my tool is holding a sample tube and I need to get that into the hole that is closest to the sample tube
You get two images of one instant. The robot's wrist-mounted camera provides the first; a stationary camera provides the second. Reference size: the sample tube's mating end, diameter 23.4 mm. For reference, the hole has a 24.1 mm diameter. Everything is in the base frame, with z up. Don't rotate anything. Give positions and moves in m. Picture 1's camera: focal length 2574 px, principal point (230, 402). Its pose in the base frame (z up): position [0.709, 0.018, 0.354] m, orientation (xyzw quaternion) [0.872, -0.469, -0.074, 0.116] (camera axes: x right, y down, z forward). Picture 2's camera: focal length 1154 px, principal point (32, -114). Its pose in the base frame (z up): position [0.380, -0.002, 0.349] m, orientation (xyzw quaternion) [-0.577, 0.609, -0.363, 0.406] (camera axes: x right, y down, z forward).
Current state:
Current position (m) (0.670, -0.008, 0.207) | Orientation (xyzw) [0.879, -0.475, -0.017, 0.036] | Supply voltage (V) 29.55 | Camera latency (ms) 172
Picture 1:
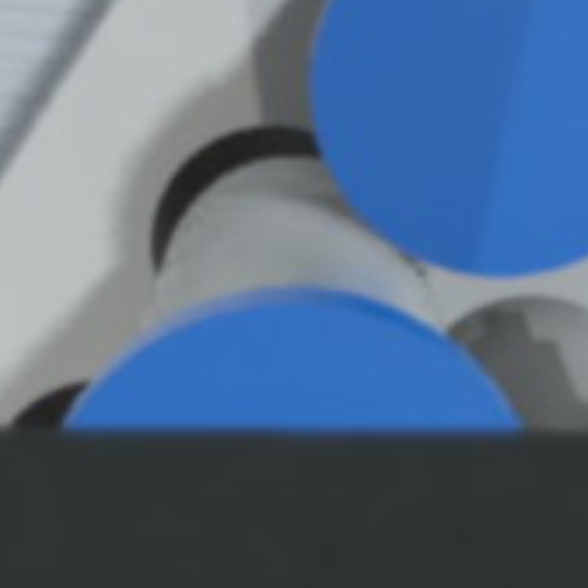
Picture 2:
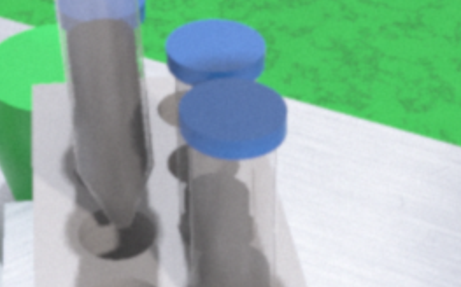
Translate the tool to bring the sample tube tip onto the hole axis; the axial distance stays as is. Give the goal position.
(0.669, -0.006, 0.207)
